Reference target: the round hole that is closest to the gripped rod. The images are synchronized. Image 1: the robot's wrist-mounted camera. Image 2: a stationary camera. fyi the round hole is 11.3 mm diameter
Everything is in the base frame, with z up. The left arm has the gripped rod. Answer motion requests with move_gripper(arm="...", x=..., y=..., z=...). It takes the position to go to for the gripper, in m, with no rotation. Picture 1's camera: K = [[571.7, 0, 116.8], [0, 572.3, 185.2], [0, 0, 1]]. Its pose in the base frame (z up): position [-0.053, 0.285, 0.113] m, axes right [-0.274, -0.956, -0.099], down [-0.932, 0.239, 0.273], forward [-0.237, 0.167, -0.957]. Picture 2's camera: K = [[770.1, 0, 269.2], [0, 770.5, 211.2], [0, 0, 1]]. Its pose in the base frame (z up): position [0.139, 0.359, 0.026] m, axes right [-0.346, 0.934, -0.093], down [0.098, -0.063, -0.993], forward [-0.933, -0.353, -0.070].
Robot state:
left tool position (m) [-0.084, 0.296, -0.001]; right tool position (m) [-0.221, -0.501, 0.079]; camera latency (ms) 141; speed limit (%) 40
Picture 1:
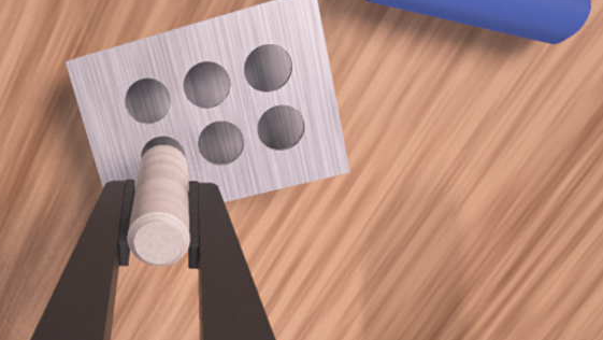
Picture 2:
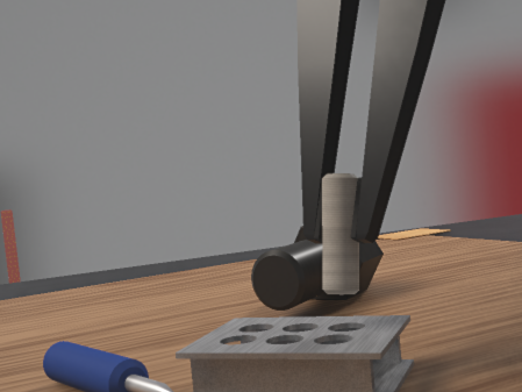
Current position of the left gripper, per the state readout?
[-0.084, 0.296, -0.001]
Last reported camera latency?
141 ms
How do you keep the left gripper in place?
move_gripper(arm="left", x=-0.084, y=0.296, z=-0.001)
